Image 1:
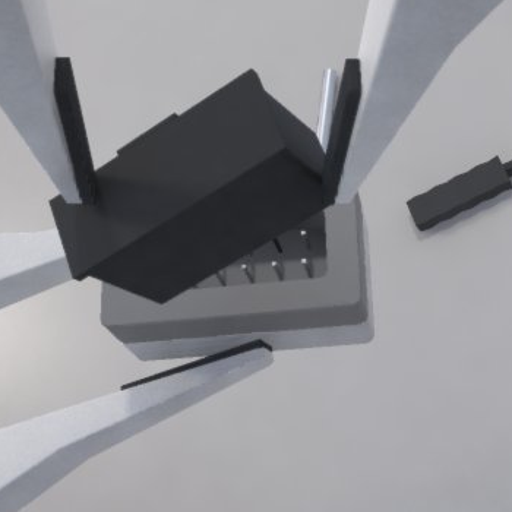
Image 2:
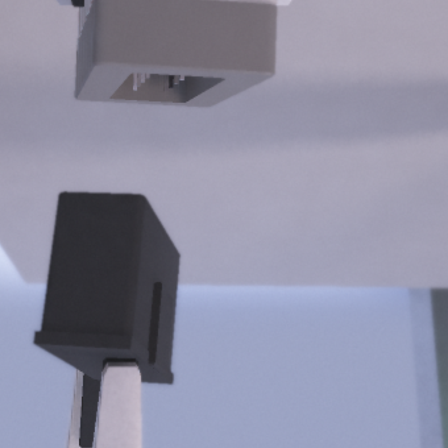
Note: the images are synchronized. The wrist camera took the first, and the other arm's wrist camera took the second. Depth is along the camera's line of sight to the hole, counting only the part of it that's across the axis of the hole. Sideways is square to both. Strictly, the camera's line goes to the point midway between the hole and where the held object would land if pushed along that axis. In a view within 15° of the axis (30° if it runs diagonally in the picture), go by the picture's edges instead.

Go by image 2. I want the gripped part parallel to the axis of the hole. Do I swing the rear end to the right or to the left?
Right

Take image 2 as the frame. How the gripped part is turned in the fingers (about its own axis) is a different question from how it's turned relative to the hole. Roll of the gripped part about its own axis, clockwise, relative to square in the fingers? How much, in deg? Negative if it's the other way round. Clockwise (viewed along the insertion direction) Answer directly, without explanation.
-21

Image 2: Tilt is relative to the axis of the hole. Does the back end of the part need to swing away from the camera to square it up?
Yes

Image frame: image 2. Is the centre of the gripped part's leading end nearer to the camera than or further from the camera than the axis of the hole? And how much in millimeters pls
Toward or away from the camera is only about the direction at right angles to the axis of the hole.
Further, 6.3 mm

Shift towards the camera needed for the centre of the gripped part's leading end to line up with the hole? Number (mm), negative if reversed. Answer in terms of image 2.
6.3

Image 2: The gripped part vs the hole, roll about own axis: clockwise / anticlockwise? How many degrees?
Anticlockwise, 19°

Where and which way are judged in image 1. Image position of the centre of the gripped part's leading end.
(235, 219)

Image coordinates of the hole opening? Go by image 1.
(227, 250)

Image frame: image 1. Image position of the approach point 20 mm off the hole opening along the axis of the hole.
(202, 209)

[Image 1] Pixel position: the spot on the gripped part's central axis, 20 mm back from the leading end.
(174, 184)

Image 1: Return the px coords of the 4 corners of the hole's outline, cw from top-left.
(132, 226), (324, 206), (327, 277), (131, 295)

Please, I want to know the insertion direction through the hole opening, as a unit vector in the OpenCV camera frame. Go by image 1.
[0.20, 0.35, 0.92]

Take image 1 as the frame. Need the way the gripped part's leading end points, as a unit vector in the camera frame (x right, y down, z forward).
[0.46, 0.22, 0.86]

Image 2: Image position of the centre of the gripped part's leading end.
(125, 225)

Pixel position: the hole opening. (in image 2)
(161, 89)

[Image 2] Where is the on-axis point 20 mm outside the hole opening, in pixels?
(156, 205)

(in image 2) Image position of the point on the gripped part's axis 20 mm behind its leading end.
(113, 340)

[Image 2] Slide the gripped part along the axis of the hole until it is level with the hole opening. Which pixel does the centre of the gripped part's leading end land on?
(130, 92)

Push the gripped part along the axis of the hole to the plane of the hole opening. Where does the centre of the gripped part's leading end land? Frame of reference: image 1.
(261, 269)

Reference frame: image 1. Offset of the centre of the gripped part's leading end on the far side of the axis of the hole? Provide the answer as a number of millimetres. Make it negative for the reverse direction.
-7.2
